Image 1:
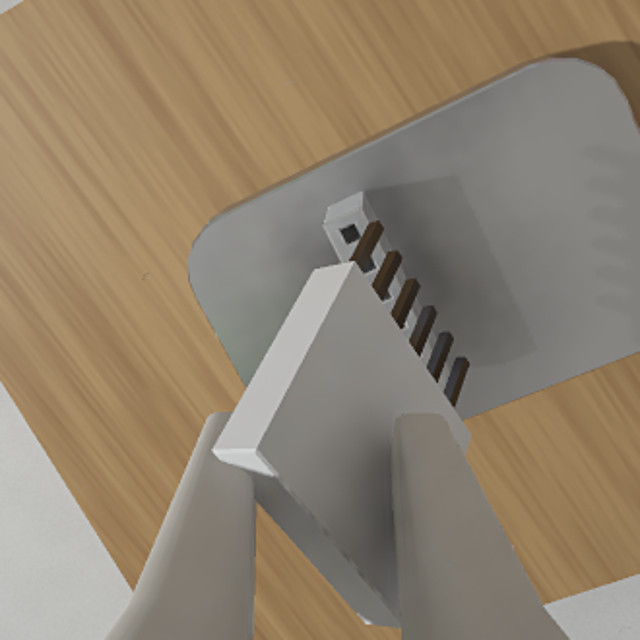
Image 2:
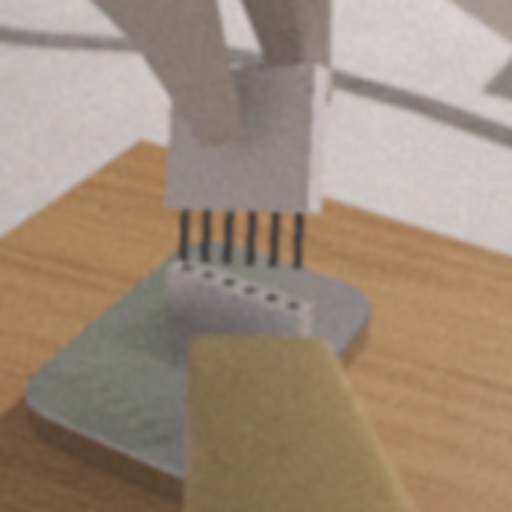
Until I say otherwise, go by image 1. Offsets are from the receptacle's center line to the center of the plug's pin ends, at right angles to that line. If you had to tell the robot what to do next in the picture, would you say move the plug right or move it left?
I'd say move it left.

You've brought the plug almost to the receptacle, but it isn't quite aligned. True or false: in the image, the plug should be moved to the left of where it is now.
True

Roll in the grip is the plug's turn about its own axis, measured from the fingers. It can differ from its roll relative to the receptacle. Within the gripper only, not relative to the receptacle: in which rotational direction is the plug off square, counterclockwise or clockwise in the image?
Counterclockwise

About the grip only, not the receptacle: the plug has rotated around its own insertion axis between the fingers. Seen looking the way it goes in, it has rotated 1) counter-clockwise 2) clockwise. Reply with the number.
1

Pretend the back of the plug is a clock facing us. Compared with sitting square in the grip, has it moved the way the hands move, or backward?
It has moved backward, 35°.

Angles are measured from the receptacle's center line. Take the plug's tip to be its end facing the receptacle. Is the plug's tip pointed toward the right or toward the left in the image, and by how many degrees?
Toward the right, 20°

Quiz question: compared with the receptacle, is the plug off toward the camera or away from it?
Toward it

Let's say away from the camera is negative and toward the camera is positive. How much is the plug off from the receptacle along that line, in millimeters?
+5 mm

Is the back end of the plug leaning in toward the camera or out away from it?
away

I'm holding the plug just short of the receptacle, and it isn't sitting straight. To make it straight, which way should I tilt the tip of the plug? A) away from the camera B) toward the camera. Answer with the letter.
A

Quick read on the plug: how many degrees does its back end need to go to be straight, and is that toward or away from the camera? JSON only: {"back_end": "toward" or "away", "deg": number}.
{"back_end": "toward", "deg": 26}
